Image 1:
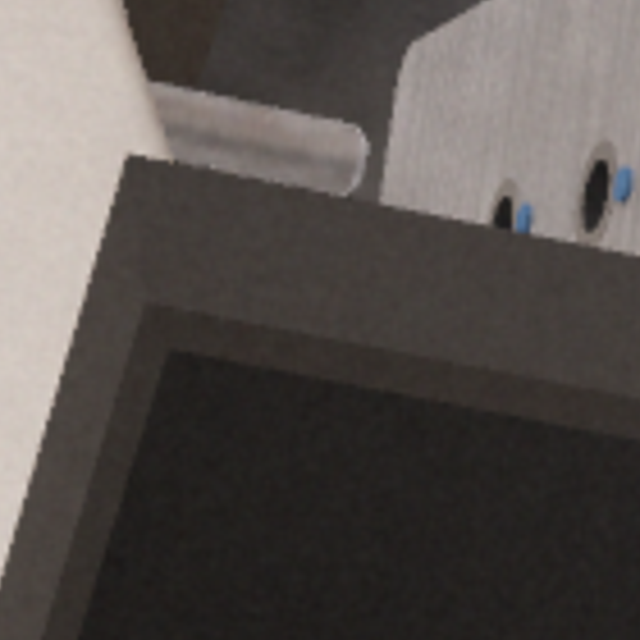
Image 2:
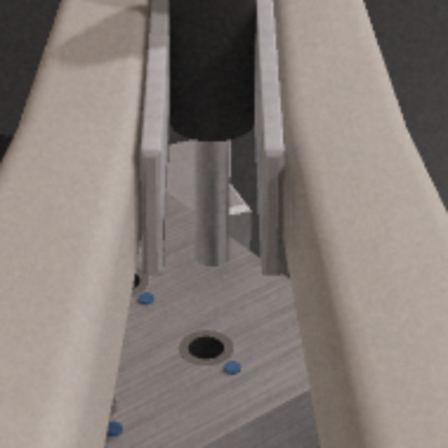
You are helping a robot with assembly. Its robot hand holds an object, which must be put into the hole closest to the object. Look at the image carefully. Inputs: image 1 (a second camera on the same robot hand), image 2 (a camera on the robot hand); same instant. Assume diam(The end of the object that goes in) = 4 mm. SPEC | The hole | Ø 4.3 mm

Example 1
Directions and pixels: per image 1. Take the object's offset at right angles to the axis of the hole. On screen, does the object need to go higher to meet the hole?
Yes
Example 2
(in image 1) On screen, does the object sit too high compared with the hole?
No
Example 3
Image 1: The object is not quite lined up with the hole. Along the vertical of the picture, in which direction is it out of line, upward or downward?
Downward
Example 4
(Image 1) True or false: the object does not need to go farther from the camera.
False
